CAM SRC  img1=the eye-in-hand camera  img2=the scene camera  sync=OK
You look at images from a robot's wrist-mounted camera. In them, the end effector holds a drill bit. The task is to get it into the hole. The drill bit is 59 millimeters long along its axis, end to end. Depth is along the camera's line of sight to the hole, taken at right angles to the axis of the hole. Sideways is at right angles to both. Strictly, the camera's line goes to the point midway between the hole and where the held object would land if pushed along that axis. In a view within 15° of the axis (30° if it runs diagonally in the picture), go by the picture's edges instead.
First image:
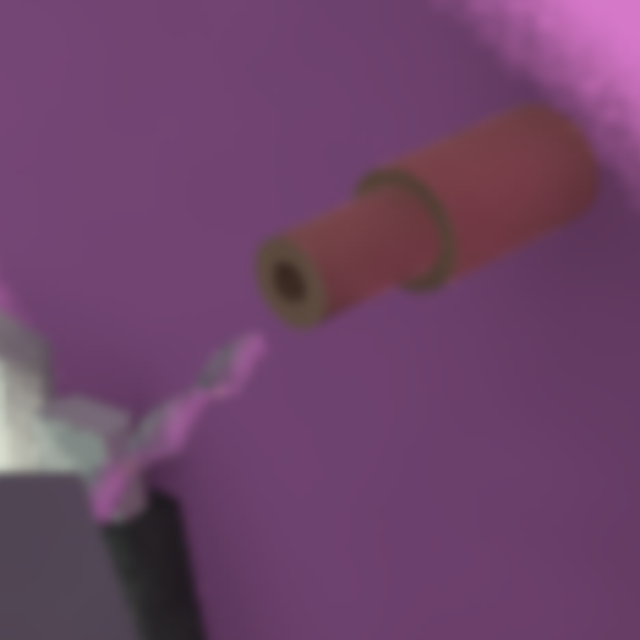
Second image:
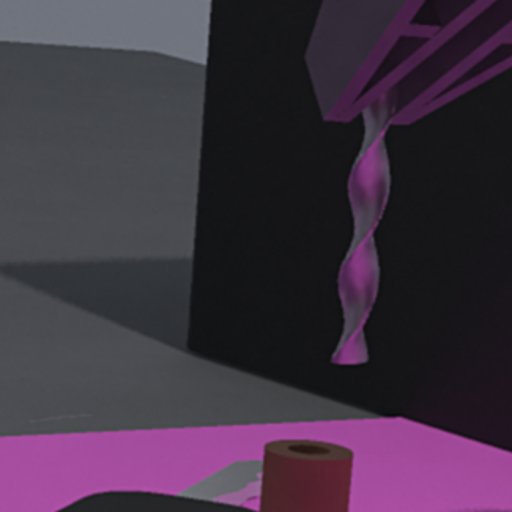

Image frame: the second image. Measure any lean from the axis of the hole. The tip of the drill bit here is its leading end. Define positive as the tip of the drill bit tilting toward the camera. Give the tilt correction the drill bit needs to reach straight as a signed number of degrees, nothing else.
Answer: 13

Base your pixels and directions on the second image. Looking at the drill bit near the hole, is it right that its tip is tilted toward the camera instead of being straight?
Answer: No

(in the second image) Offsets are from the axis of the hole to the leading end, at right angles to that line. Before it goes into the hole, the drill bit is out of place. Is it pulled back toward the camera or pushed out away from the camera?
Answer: Pulled back

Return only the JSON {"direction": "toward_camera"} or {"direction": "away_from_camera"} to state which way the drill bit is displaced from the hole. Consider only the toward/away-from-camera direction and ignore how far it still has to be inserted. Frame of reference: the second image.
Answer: {"direction": "toward_camera"}

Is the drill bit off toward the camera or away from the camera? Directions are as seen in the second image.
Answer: toward the camera

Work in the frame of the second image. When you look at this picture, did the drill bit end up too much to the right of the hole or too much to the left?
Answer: right
